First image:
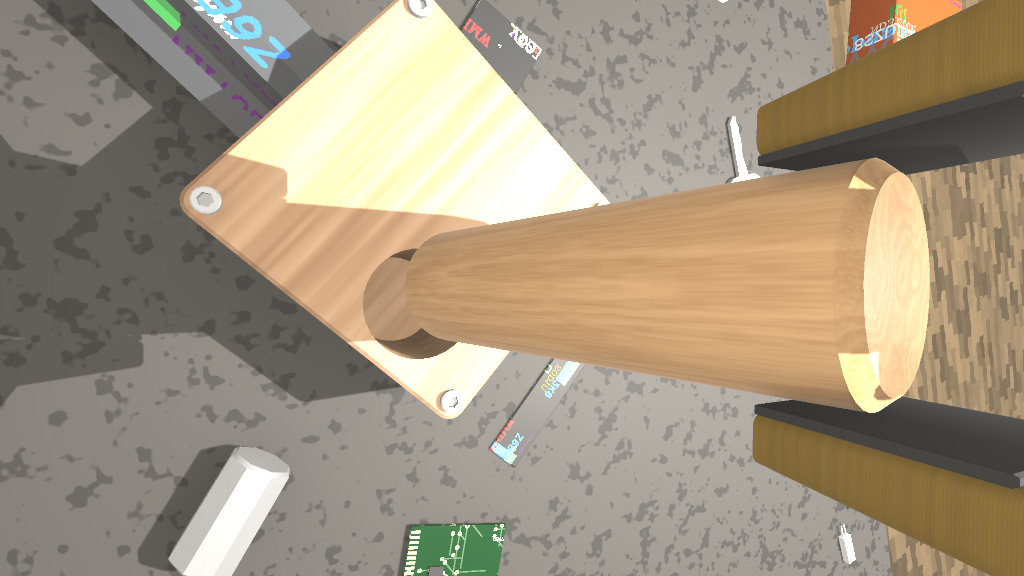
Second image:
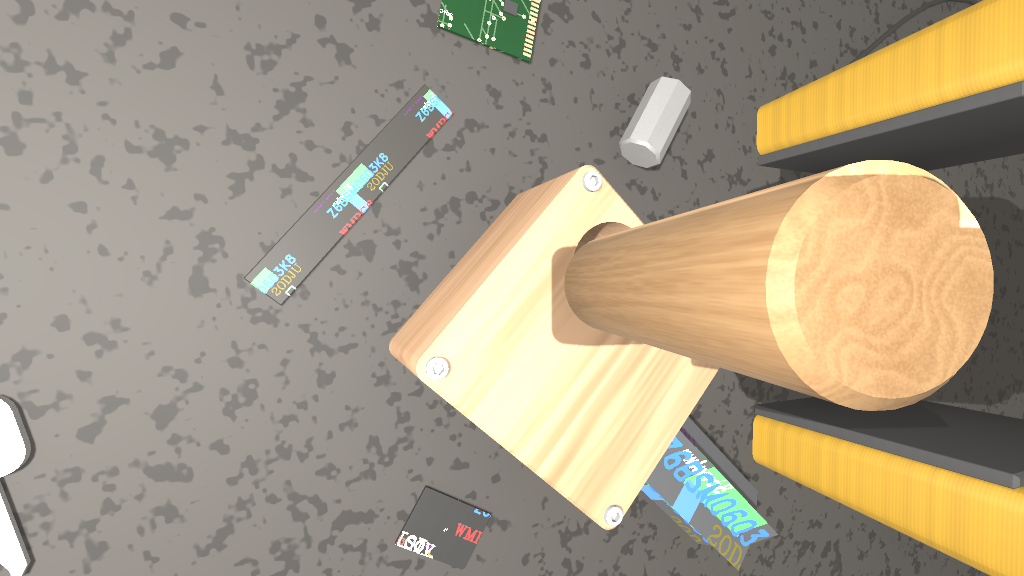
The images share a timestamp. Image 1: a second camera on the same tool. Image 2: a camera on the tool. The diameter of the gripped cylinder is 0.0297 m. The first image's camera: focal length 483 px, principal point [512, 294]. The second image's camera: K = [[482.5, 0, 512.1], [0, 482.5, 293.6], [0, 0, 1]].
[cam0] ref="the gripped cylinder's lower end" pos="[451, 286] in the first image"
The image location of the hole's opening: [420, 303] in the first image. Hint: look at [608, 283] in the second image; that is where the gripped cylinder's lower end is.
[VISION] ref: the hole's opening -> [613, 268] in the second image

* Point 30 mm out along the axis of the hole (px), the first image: [449, 308]
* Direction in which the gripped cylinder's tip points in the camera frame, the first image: [-0.62, -0.01, 0.79]
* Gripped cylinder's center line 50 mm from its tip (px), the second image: [685, 284]
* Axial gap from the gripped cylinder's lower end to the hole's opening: 7.5 mm
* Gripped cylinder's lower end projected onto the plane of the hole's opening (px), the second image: [595, 283]
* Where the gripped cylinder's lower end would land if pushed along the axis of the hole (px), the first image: [444, 286]

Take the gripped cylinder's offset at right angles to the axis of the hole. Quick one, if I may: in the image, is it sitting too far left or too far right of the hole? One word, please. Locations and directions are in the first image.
right

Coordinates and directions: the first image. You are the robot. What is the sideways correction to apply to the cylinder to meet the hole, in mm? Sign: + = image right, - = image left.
-6.9 mm

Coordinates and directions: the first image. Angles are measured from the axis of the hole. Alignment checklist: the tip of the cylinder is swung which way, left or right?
left

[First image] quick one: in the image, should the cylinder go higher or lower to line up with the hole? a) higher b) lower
b

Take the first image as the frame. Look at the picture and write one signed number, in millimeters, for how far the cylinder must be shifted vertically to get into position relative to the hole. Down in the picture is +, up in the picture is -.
+5.1 mm
